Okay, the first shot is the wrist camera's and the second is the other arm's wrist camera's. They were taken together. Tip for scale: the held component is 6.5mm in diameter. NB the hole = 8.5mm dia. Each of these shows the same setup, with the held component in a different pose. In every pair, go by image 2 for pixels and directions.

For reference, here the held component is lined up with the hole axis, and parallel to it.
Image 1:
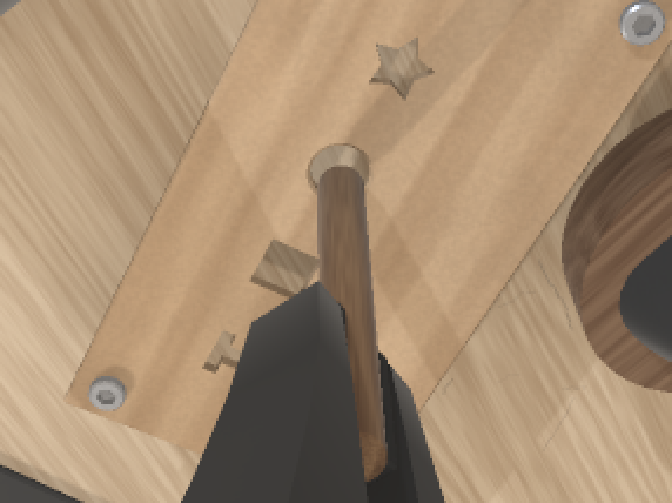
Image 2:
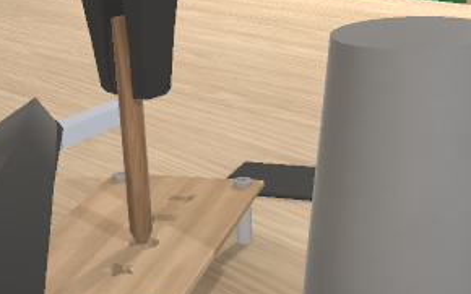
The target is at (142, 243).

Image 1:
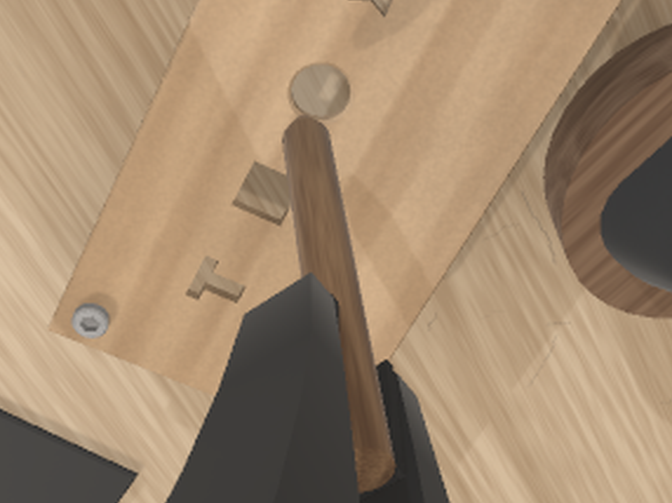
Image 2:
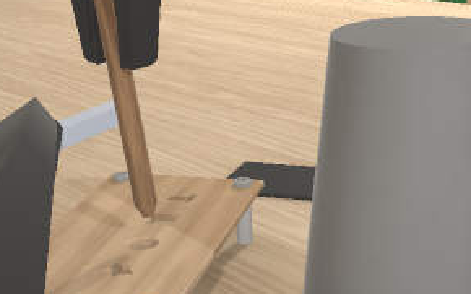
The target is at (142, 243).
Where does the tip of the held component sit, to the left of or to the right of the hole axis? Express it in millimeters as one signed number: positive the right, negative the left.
2.3
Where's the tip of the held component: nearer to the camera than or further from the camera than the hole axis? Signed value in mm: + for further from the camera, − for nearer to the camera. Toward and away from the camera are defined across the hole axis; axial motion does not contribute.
1.8
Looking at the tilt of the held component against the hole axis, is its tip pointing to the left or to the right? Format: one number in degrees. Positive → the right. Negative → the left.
6
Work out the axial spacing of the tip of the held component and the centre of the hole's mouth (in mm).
7.0 mm

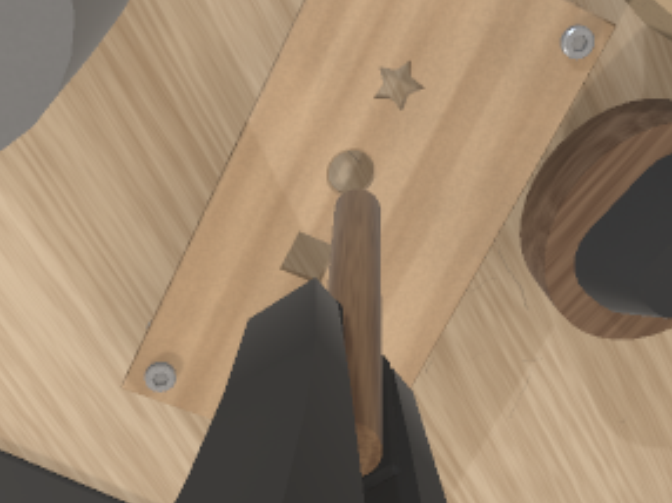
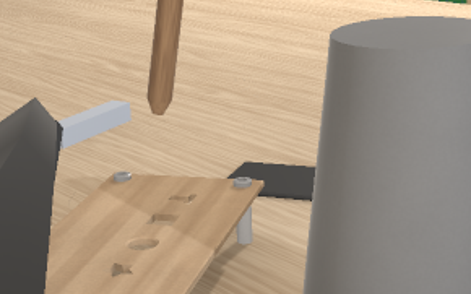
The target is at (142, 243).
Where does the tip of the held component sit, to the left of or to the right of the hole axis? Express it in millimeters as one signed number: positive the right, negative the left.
6.7
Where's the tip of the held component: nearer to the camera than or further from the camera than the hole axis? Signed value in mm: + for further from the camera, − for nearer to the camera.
-9.2
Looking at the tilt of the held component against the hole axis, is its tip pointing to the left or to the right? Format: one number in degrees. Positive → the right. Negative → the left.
-10
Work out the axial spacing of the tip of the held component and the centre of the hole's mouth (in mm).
39.0 mm
